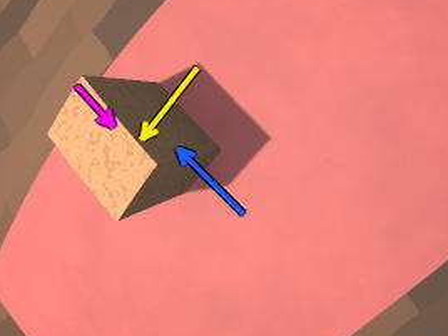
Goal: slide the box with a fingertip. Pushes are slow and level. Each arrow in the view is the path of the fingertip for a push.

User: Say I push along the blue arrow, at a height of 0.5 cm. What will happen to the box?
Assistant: It slides along with almost no turn.
